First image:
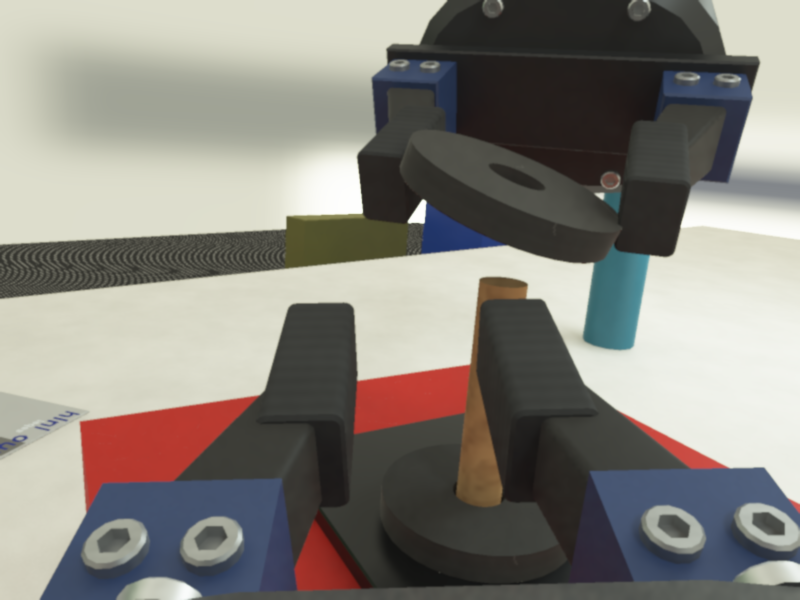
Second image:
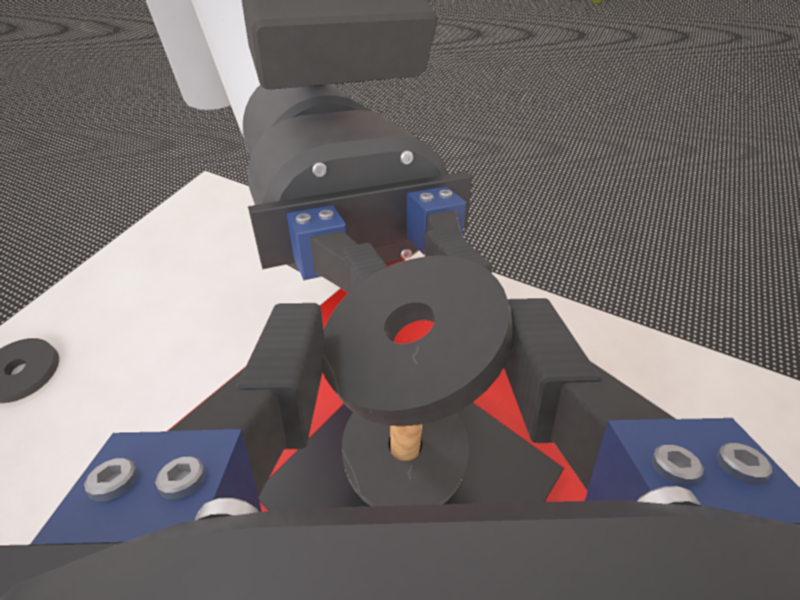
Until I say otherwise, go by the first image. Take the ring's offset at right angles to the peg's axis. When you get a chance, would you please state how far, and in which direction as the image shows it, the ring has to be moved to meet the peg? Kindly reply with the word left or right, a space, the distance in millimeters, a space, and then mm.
right 1.7 mm
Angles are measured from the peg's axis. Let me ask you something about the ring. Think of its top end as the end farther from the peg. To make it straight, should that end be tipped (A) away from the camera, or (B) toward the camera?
A
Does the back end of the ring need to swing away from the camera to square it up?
Yes
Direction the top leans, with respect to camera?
Toward the camera.
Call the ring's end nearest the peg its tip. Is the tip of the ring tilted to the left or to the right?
The tip is tilted to the left.
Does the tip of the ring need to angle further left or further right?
Further right
